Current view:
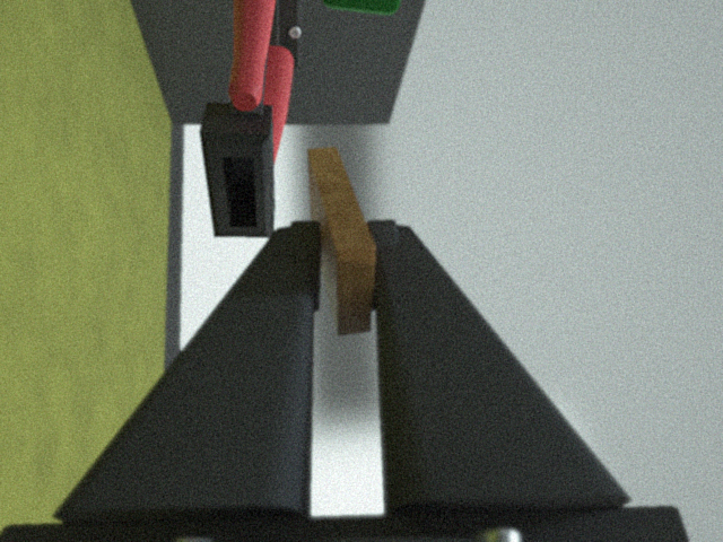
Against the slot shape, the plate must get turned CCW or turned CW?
CW
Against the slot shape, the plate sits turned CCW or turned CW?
CCW
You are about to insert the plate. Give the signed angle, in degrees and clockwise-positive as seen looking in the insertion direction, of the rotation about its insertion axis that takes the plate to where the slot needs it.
+3°
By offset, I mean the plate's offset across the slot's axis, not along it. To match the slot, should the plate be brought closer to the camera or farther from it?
Farther
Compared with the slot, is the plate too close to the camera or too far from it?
Too close
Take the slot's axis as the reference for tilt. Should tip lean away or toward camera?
toward
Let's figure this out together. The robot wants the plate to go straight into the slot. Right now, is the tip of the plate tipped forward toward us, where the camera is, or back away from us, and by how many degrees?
Back away from us, 6 degrees.
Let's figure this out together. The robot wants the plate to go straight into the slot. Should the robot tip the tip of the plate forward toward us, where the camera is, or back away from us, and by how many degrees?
Forward toward us, 6 degrees.
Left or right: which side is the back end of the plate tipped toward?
Right
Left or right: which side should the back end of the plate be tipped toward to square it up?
Left
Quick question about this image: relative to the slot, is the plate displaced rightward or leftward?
It's displaced rightward.
